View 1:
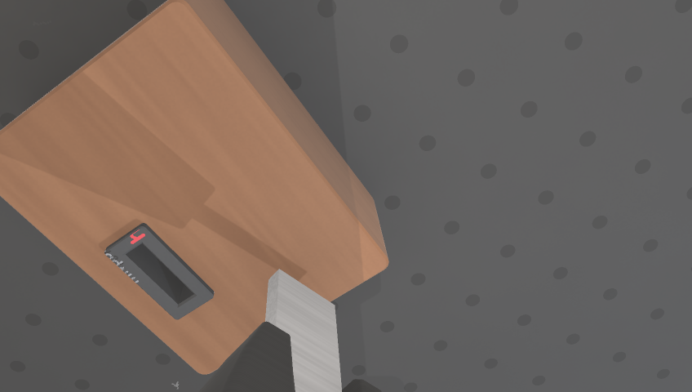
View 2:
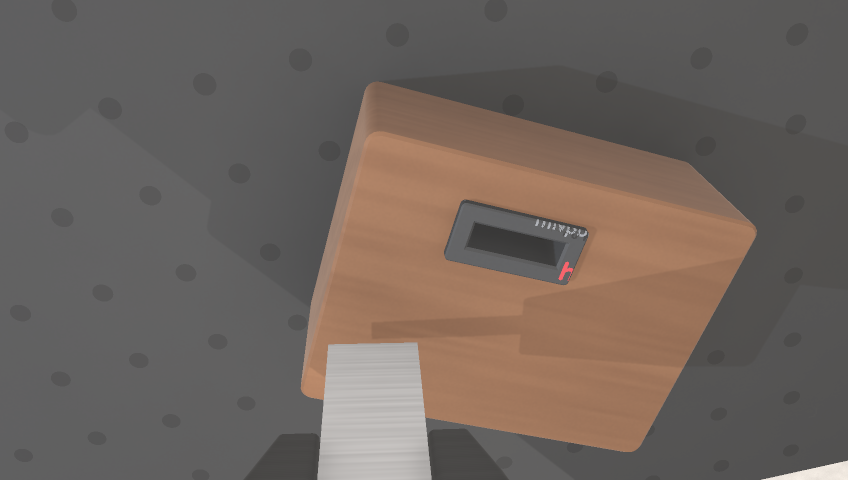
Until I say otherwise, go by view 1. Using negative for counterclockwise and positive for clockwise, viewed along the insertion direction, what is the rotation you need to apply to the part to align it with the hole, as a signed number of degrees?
+15°

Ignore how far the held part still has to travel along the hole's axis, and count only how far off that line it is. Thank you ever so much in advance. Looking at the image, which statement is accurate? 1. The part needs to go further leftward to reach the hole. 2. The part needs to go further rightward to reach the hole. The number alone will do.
1

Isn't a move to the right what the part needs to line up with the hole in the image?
No
